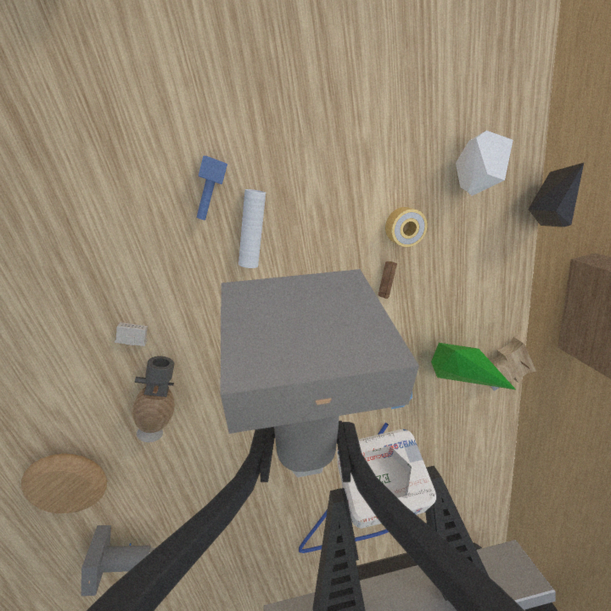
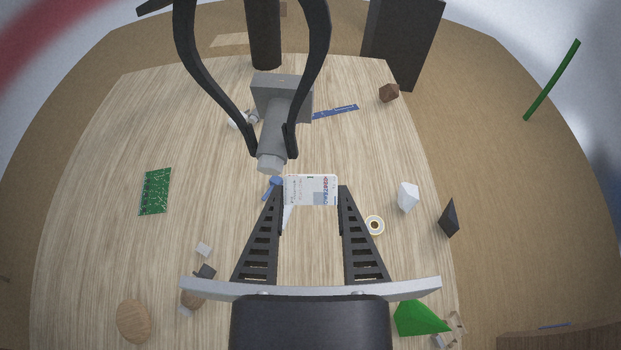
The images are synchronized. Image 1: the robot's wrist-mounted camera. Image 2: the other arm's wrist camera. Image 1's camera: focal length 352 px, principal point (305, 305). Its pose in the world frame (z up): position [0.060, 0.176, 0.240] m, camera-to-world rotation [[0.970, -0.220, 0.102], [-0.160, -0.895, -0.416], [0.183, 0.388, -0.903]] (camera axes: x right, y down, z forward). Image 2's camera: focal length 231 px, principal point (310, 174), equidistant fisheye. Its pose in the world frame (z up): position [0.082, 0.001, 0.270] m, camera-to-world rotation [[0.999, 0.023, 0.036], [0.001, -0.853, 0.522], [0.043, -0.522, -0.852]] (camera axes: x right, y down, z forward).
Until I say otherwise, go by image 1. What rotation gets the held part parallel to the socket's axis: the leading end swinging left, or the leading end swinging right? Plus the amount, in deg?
right, 4.4°
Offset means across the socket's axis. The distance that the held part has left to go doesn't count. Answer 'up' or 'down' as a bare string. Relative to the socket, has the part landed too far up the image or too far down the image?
up
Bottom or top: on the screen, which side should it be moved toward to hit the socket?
bottom
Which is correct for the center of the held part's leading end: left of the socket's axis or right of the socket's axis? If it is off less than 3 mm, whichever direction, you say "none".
left
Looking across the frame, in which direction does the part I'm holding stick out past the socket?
To the left.
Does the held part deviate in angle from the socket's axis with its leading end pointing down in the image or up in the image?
down
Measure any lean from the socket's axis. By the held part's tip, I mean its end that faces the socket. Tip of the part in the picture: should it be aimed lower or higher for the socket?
higher
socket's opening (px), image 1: (385, 472)
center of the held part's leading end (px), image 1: (305, 456)
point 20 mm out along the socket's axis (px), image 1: (391, 456)
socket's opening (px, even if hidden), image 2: (310, 175)
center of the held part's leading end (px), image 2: (268, 171)
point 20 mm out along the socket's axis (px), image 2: (310, 141)
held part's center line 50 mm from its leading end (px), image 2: (283, 105)
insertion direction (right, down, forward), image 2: [0.00, 1.00, -0.08]
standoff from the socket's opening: 3.3 mm
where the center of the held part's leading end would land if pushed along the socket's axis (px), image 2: (268, 177)
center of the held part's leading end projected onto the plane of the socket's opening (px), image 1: (306, 458)
